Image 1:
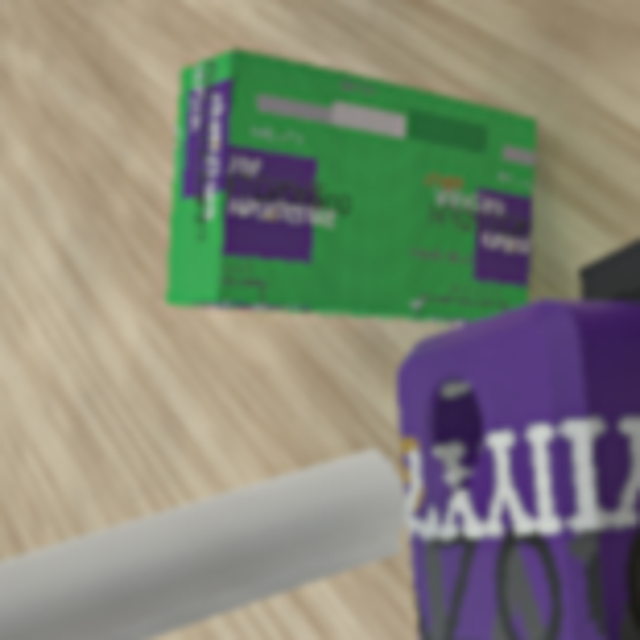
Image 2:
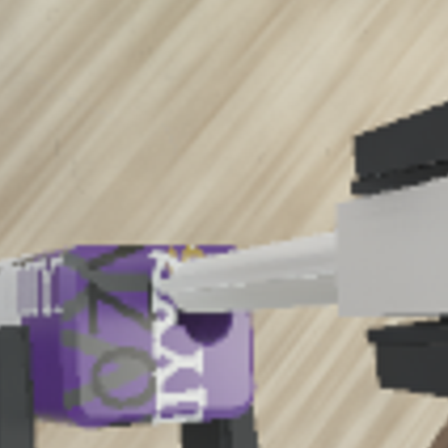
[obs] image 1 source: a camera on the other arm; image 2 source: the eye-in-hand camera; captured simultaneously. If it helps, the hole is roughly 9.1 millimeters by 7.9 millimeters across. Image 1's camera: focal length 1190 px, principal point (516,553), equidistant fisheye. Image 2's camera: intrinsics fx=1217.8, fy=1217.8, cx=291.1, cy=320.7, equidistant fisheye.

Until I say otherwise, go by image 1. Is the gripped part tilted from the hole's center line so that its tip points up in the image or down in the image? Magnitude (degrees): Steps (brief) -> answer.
Tip at (382,493)
30 mm back along its center line: (36,605)
If it were straight, that would be at (20,525)
The difference has a component of 81.0 px down in the image
At about 13.97 px/mm, that's 81.0 / 13.97 = 5.8 mm
Its rear end leans asin(5.8 / 30) = 11° that way, so its tip points up in the image
Final answer: up, 11°
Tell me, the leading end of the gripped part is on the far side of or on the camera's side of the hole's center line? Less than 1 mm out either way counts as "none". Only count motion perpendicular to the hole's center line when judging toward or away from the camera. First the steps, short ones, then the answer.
Image 1: tip at (382,493), hole at (453,429)
Image 2: tip at (194,286), hole at (207,315)
Let g be the gap along the axis, d the offset away from image 1's camera, and s the offset downward in image 1
s ≈ 4.9 mm
In image 1 it looks 6.1 mm out along the axis: 0.84 g + 0.54 d - 0.02 s = 6.1
In image 2 it looks -4.1 mm across the axis (down is positive): -1.0 d - 0.07 s = -4.1
Solving: g = 5.0 mm, d = 3.8 mm
Final answer: far side
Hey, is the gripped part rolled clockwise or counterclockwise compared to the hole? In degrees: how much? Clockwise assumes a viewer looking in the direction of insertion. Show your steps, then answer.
Across its tip, its midline runs from (369,442) to (394,544)
Matched to the hole, that would run from (368,442) to (395,544)
So it's rolled about 2° clockwise
Final answer: clockwise, 2°
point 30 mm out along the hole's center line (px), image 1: (93,449)
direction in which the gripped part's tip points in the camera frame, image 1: [0.78, -0.29, 0.56]
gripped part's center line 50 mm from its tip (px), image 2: (344,267)
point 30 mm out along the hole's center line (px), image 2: (326,309)
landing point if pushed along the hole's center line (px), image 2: (177,288)
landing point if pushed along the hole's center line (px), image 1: (432,489)
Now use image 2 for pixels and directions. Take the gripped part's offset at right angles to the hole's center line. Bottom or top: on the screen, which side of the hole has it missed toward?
top
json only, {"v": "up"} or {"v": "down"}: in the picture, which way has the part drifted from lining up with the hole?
{"v": "up"}
